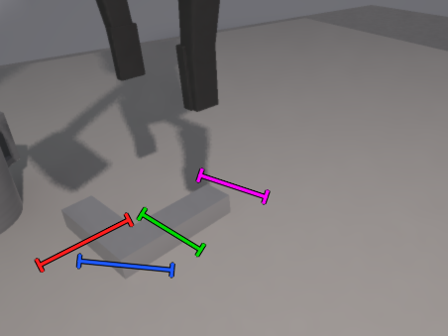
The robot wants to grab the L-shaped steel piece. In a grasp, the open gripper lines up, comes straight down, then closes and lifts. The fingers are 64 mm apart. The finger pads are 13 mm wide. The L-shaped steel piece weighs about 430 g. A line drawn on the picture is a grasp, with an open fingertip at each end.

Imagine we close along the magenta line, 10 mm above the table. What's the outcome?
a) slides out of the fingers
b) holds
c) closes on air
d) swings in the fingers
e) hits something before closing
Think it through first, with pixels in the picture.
Open fingertips: (200, 175) and (265, 197)
Way in: clear.
Between the pads: nothing. They close 7 mm to the side of it.
Answer: c
